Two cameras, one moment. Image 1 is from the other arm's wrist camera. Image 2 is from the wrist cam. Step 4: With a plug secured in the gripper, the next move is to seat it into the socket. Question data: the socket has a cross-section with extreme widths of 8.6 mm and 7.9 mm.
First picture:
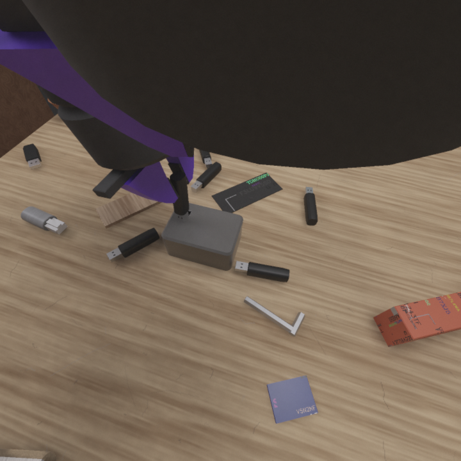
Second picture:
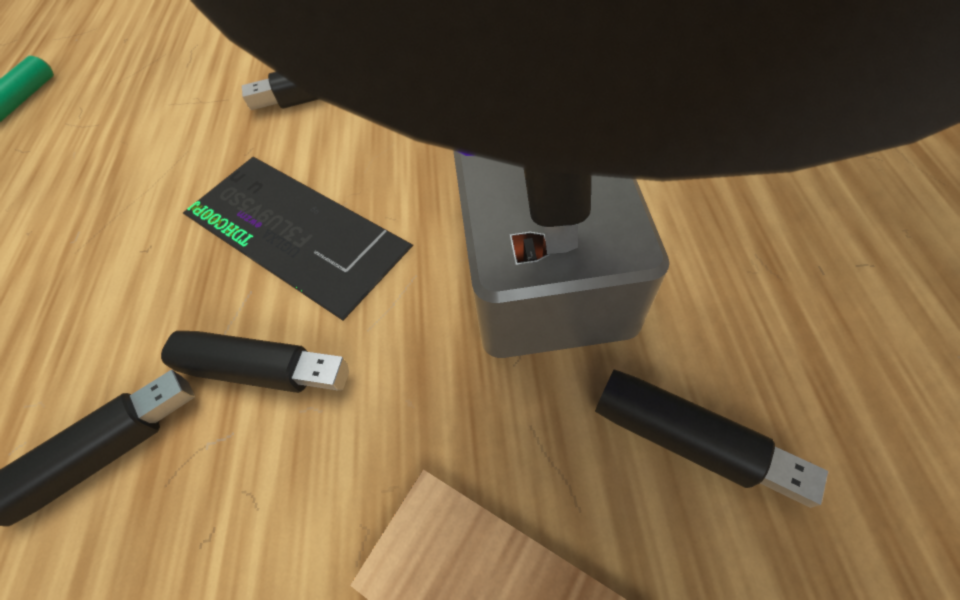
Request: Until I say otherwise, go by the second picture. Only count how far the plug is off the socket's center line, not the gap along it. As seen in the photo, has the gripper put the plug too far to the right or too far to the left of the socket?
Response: It has put it too far to the right.
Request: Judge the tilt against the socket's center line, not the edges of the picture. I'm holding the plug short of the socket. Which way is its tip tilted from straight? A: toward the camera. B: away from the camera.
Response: B
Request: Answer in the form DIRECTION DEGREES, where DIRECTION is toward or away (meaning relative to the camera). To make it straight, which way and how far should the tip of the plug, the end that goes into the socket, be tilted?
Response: toward 2
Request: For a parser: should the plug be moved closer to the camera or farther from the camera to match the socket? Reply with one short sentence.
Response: It should be moved closer to the camera.
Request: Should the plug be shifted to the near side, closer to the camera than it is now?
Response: Yes
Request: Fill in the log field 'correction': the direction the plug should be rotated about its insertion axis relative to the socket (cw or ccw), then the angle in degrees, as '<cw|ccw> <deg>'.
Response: ccw 10
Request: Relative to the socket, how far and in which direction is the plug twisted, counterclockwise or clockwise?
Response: It's twisted 10° clockwise.
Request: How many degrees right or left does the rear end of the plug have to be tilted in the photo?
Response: 6° right.
